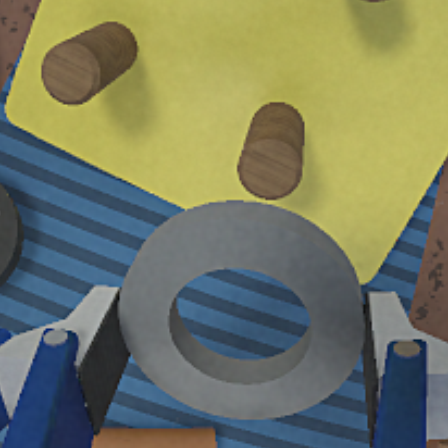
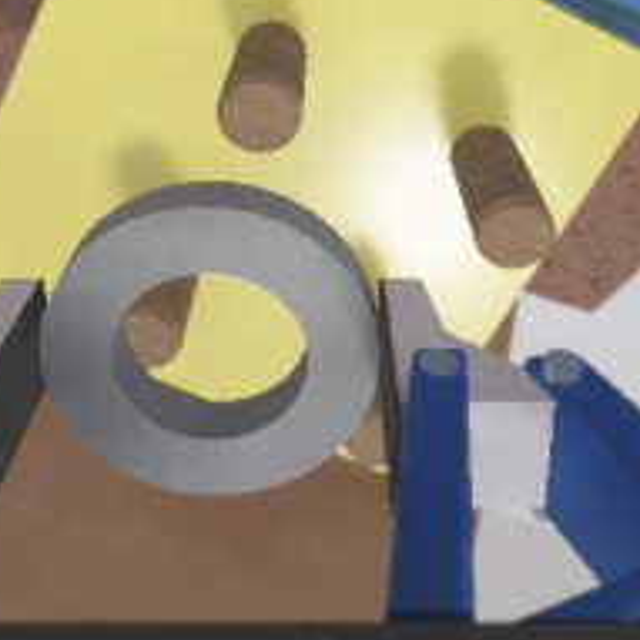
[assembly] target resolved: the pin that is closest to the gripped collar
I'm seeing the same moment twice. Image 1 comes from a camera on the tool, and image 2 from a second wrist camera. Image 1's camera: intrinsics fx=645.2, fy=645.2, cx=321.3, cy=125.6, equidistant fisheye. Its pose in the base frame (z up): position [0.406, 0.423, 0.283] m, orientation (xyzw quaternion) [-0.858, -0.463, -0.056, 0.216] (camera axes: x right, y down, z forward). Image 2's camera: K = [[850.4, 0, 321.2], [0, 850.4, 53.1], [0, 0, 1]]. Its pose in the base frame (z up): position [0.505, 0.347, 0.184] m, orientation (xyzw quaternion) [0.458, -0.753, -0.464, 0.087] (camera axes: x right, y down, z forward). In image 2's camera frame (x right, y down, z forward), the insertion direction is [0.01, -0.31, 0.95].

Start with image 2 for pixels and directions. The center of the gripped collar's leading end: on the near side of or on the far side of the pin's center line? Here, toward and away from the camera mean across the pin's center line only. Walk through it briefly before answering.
Image 2: leading end at (216, 324), pin at (258, 116)
Image 1: leading end at (243, 306), pin at (269, 172)
Let g be the gap along the axis, d the offset away from image 2's camera, and s the offset to the right in image 2
s ≈ 0.3 mm
In image 2 it looks 32.9 mm out along the axis: 0.39 g + 0.92 d = 32.9
In image 1 it looks 29.0 mm out along the axis: 0.37 g - 0.93 d - 0.02 s = 29.0
Solving: g = 81.5 mm, d = 1.2 mm
Answer: far side
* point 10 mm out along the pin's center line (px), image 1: (267, 183)
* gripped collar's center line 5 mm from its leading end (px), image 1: (241, 320)
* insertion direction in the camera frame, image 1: [-0.01, -0.29, 0.96]
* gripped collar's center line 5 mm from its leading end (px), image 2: (213, 344)
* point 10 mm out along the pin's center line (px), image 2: (255, 132)
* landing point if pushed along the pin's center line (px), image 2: (258, 121)
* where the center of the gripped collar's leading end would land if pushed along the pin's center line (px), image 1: (269, 168)
